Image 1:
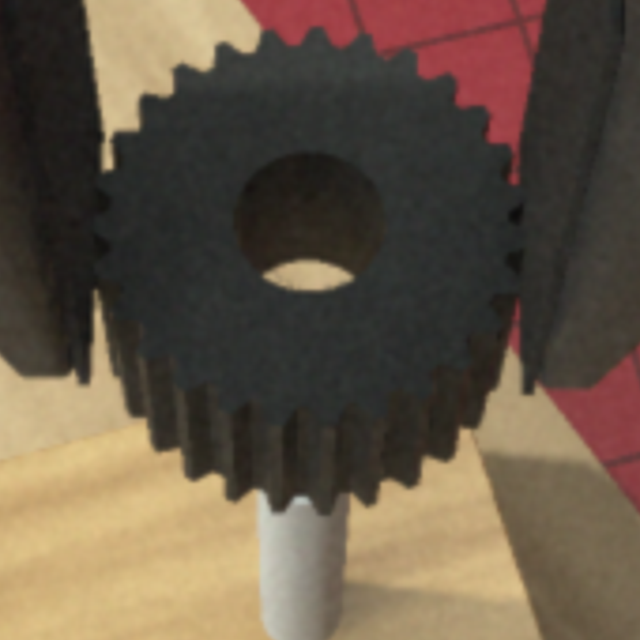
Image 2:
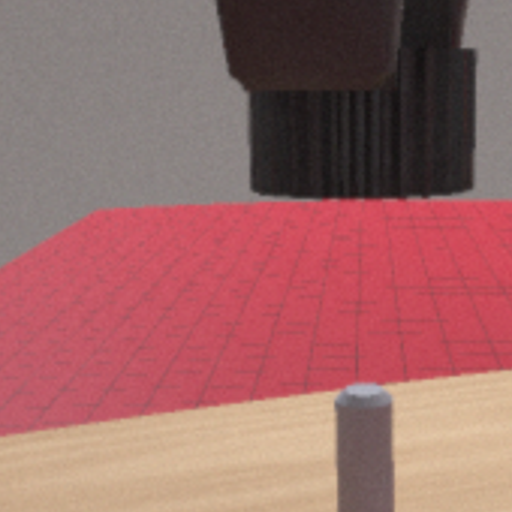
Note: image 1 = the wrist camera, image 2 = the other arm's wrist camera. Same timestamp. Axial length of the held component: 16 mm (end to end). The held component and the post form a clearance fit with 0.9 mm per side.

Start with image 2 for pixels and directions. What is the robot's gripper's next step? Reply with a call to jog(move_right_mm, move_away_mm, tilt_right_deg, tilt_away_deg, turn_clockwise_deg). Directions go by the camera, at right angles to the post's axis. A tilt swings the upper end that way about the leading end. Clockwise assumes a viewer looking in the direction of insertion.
jog(0.0, 0.0, 0, 0, 0)
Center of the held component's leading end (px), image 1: (307, 324)
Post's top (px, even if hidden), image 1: (304, 452)
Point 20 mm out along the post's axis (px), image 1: (307, 354)
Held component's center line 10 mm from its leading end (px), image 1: (308, 263)
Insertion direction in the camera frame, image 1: [-0.03, 0.37, 0.93]
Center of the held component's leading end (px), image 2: (362, 186)
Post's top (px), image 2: (364, 389)
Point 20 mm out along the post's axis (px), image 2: (362, 229)
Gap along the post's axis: 25.2 mm
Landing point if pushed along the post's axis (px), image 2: (364, 389)
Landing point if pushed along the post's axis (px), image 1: (304, 452)
